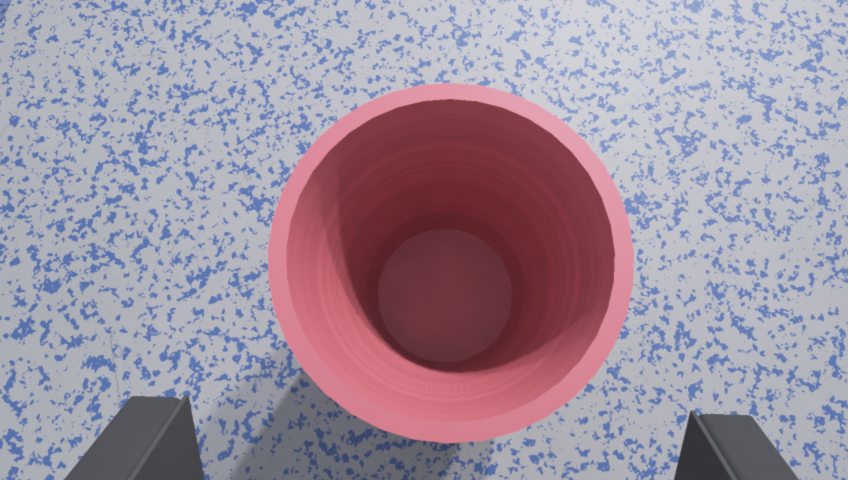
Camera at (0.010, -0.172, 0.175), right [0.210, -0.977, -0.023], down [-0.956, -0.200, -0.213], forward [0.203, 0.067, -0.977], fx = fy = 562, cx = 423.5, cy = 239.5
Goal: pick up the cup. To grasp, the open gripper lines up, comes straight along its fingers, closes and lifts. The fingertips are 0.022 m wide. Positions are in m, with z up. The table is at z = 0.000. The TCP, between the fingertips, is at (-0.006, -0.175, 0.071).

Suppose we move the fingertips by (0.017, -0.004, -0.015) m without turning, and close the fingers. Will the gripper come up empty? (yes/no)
no

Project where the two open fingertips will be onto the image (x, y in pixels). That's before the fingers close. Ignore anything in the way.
(269, 357) and (676, 369)

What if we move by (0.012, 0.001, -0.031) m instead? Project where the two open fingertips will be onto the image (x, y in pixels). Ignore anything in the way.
(263, 371) and (623, 382)

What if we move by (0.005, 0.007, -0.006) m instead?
(183, 406) and (629, 420)
